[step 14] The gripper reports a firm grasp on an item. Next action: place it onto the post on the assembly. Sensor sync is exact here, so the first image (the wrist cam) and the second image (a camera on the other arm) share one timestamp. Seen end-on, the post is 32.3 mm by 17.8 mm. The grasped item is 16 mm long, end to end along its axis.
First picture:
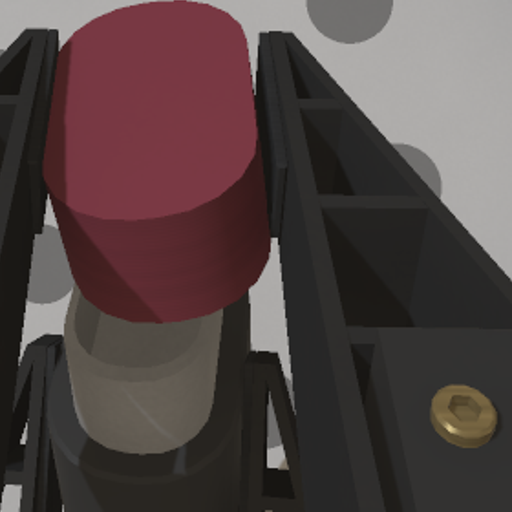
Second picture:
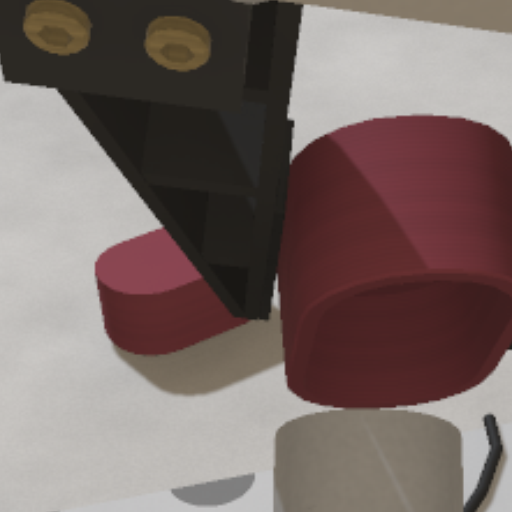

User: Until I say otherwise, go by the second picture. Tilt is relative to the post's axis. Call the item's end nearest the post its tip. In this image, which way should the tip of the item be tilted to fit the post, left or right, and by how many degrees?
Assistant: Left, 5 degrees

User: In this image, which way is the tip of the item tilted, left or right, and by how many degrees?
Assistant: Right, 5 degrees

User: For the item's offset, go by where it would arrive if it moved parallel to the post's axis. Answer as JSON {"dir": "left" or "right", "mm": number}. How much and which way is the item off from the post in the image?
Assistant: {"dir": "right", "mm": 3.7}

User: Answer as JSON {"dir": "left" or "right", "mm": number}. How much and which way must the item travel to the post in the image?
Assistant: {"dir": "left", "mm": 3.7}

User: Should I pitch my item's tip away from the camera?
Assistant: No.

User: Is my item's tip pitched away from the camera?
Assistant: Yes.

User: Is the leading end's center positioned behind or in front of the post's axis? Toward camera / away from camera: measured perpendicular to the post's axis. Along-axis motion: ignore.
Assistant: behind

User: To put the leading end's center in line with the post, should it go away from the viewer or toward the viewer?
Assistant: toward

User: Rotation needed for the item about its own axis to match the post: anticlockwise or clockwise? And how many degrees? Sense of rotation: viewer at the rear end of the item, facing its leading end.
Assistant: 8° clockwise

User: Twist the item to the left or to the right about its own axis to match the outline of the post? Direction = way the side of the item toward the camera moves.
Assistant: left

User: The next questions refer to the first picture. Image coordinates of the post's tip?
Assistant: (146, 274)

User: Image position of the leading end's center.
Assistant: (170, 197)

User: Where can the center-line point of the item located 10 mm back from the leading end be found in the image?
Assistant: (157, 135)

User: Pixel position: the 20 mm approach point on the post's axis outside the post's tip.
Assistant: (135, 155)

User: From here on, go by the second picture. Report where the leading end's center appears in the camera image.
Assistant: (403, 349)

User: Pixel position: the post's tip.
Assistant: (368, 465)

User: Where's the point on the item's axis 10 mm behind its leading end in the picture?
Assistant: (394, 260)

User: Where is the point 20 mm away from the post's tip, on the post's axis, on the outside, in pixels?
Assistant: (368, 283)

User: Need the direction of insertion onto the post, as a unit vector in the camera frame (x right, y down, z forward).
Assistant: [0.00, 0.96, -0.28]

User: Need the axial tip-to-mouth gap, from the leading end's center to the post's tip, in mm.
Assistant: 12.9

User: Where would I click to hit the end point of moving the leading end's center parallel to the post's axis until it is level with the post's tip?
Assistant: (404, 467)

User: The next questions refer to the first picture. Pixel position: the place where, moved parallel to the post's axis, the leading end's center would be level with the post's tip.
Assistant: (175, 271)

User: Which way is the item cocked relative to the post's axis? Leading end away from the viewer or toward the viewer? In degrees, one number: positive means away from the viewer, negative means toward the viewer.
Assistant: +1
